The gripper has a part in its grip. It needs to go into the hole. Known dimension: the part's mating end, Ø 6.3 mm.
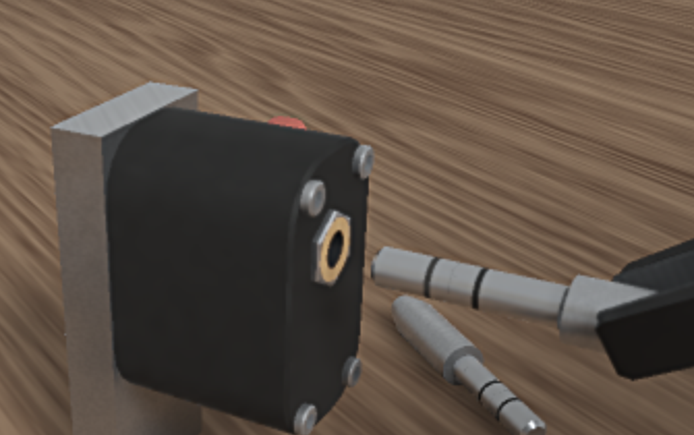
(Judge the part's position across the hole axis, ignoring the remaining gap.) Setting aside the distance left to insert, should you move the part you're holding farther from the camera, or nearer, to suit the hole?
Farther
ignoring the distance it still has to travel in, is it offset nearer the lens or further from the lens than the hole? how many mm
nearer the lens, 8.0 mm
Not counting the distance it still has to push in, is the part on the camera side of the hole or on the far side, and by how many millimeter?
On the camera side, 8.0 mm.
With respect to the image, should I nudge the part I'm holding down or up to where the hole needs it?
up
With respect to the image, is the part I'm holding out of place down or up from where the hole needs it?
down
